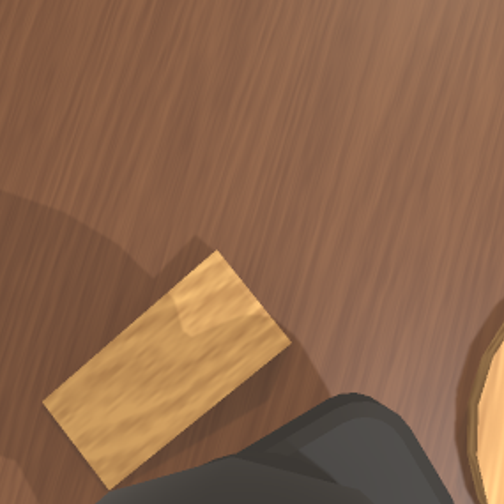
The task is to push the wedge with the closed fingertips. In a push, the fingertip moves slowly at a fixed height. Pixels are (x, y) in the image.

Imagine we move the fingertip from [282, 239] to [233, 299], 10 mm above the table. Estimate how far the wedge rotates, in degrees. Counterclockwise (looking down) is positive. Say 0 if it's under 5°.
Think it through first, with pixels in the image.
In the image, it goes mostly down.
The center of mass is at [188, 353].
The push's line passes through the center of mass.
Pushing down, through the center of mass, slides it with almost no turn.
Answer: 0
